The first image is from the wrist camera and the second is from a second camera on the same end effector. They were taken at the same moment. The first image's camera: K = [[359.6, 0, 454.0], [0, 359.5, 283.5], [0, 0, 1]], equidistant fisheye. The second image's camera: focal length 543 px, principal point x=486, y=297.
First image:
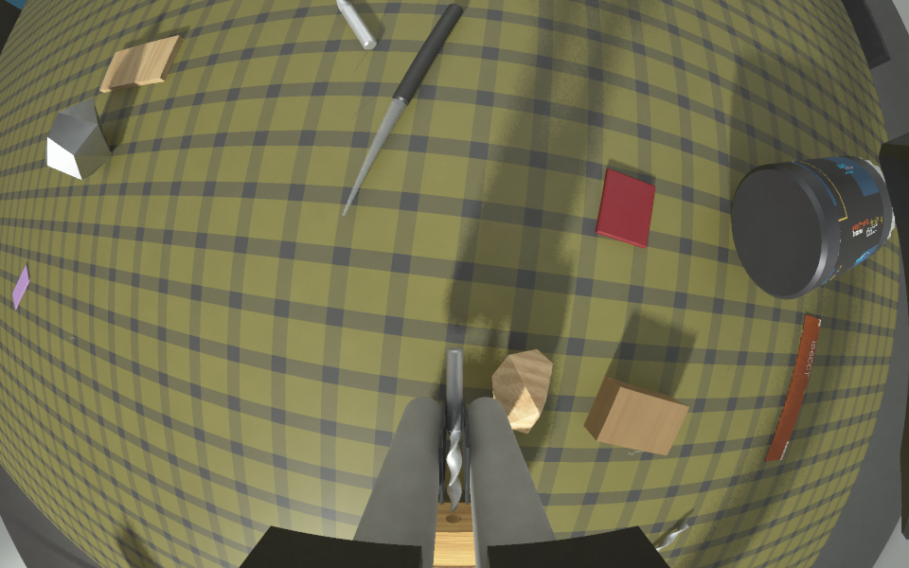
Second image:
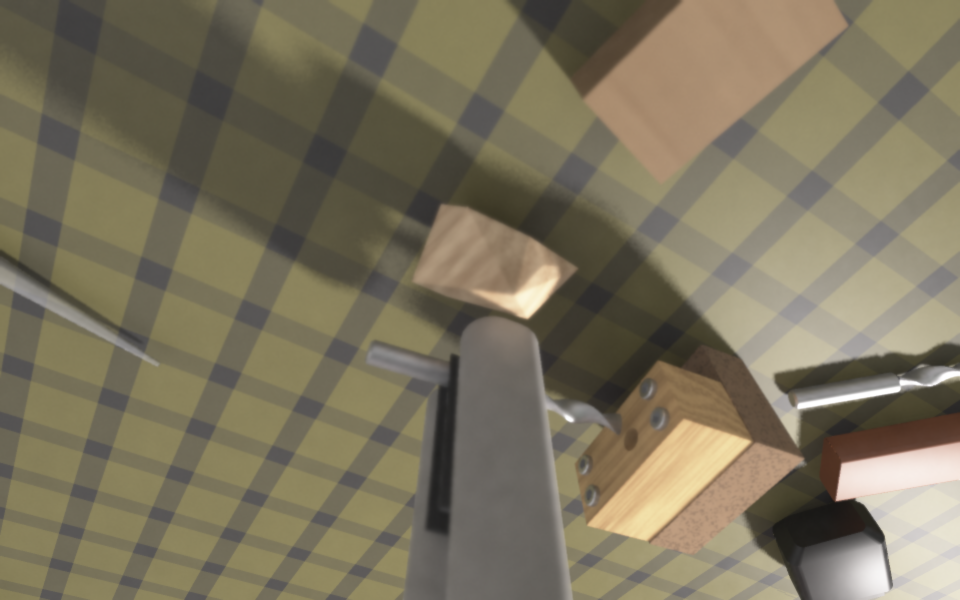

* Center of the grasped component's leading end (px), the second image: x=619, y=424
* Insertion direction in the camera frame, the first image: [0.00, 1.00, 0.02]
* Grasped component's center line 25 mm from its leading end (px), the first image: x=454, y=452
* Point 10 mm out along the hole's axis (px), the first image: x=453, y=497

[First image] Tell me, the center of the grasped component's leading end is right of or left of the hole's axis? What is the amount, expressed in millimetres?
0.3 mm right
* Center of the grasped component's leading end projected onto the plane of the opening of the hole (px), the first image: x=454, y=513

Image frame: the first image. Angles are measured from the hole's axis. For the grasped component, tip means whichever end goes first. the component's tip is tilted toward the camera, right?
no

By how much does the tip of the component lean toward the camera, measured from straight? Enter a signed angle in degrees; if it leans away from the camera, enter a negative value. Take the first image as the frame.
-2°
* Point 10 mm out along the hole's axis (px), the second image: x=594, y=427
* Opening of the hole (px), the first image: x=453, y=518
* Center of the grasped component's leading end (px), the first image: x=454, y=508
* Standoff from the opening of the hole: 2.5 mm
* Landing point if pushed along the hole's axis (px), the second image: x=627, y=427

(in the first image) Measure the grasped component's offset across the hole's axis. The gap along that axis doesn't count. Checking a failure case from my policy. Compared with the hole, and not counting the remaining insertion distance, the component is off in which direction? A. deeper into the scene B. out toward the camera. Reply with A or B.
A

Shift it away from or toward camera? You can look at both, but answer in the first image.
Toward
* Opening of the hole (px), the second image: x=630, y=439
